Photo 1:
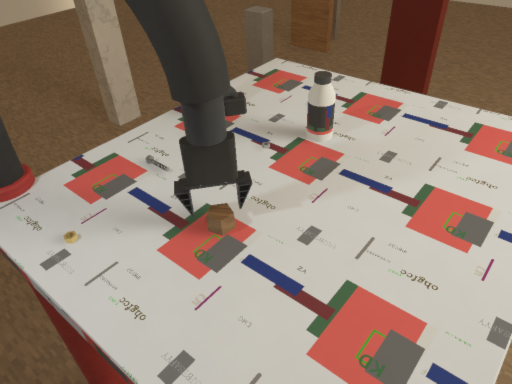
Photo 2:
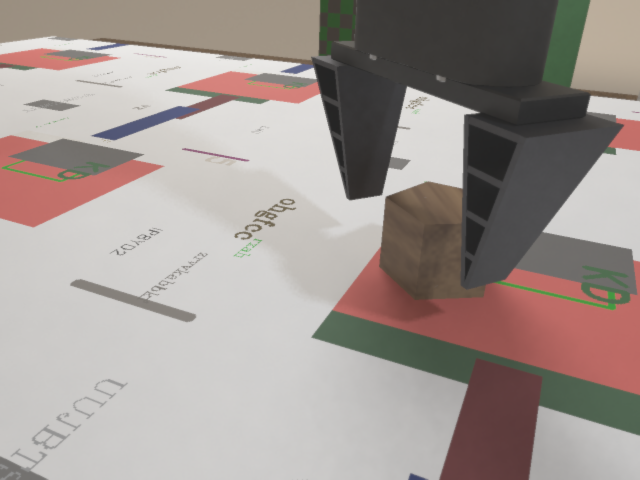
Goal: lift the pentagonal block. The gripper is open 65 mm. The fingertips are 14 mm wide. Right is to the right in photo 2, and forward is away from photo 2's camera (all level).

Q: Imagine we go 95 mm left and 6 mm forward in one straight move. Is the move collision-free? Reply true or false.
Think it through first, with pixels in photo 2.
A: Path of the gripper's tip: (415, 233) to (133, 217)
Height above the table: 21 mm to 21 mm
Nothing is in the way.
Answer: true
